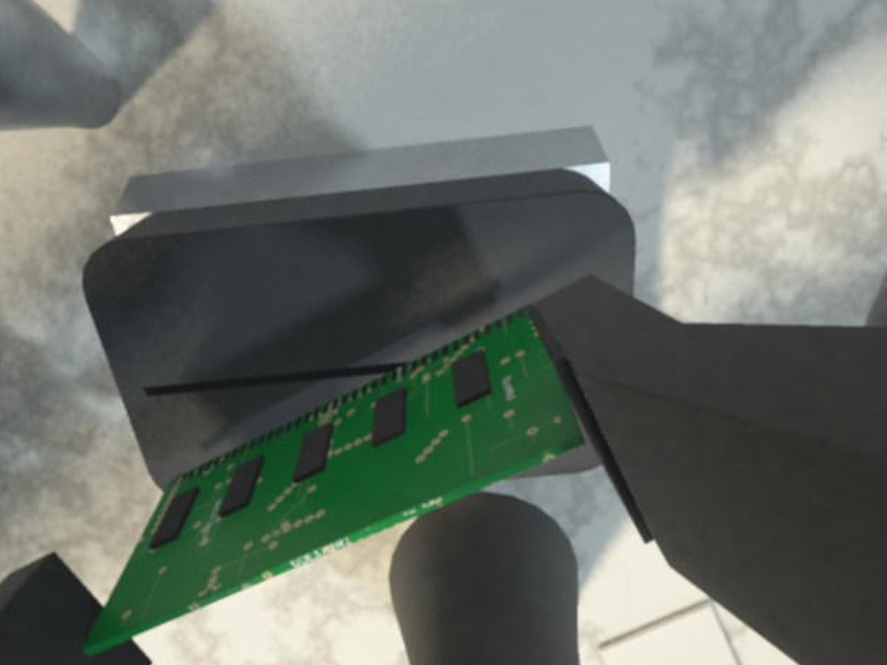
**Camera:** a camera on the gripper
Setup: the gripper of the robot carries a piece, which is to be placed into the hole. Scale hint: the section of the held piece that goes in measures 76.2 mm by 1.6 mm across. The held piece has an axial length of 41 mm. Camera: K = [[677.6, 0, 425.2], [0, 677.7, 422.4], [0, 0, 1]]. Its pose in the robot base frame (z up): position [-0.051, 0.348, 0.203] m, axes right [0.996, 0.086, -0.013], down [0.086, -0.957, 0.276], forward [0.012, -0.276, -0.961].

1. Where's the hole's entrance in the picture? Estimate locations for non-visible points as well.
(340, 373)
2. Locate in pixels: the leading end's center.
(339, 400)
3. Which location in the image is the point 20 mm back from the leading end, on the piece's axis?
(326, 464)
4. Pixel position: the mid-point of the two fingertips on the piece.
(318, 504)
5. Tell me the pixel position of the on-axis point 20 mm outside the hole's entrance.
(328, 425)
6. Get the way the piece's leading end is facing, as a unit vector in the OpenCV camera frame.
[-0.01, -0.53, 0.85]
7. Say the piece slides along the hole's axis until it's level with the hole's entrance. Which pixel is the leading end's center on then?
(344, 379)
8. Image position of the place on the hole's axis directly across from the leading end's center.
(335, 394)
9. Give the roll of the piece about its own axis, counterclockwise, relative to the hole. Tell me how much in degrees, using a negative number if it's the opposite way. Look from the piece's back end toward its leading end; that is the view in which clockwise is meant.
23
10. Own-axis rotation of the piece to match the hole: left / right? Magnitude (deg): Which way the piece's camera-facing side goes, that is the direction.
23° right
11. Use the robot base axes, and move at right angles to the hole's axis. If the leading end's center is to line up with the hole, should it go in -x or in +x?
-x
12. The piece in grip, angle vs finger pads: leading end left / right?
right
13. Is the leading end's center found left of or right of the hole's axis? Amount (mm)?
1.0 mm right
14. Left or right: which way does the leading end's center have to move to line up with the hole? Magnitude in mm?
1.0 mm left
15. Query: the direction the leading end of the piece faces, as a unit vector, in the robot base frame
[-0.04, 0.27, -0.96]
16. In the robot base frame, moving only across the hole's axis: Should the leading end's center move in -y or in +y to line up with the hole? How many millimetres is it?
1.2 mm +y
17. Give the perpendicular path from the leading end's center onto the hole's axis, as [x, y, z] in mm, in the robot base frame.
[-0.8, 1.2, 0.3]
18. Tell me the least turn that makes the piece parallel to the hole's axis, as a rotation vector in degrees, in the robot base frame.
[-2, 0, 0]
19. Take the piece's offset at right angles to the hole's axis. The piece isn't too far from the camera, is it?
Yes, it is.
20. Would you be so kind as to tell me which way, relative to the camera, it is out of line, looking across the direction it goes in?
Away from the camera
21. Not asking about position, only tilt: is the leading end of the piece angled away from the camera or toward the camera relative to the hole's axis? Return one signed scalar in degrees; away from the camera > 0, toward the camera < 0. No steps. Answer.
-2
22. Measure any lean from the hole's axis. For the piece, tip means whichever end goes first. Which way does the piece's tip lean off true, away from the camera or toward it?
Toward
